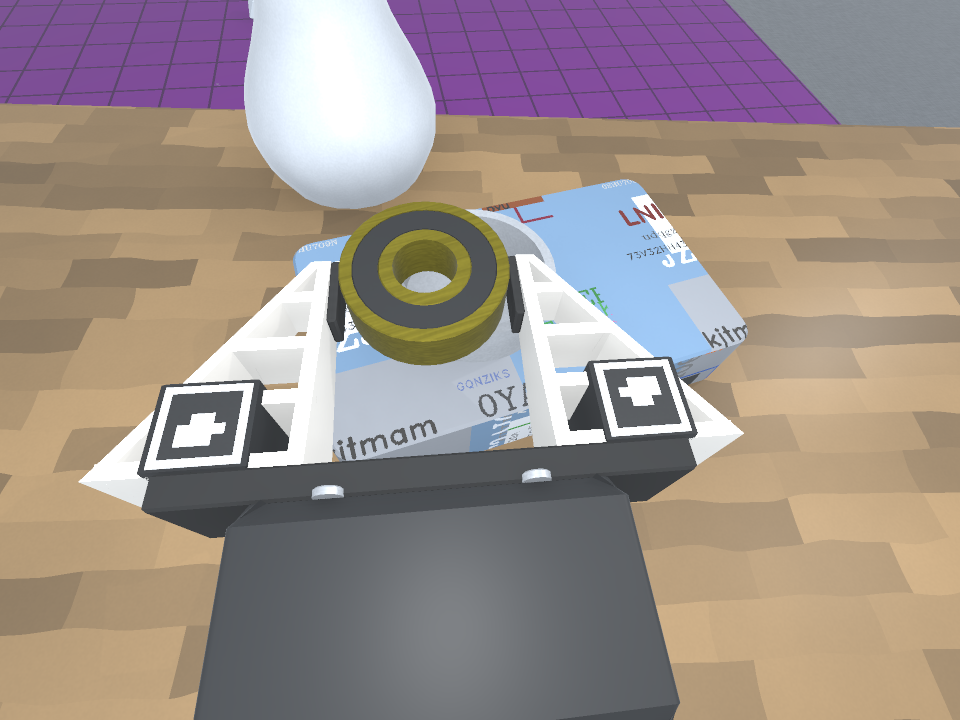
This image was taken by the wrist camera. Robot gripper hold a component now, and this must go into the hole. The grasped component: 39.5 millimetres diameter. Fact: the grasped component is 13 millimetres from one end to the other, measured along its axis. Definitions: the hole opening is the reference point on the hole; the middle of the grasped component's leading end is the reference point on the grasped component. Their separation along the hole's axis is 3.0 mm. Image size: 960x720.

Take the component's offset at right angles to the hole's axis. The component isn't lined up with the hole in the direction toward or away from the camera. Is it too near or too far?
Too near
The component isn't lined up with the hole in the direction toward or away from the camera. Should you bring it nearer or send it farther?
Farther
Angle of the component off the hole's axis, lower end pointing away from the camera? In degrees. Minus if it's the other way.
5
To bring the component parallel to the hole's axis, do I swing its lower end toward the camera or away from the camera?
Toward
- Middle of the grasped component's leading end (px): (427, 295)
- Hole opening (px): (474, 266)
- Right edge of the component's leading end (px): (504, 295)
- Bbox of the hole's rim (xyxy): [402, 216, 545, 326]
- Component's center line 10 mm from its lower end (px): (425, 272)
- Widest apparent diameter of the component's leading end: 155 px
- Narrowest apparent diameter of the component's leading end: 130 px
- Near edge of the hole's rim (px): (476, 326)
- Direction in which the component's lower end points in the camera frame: [-0.05, 0.43, 0.90]
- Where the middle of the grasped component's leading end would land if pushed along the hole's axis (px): (428, 302)
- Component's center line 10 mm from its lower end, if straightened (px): (425, 268)
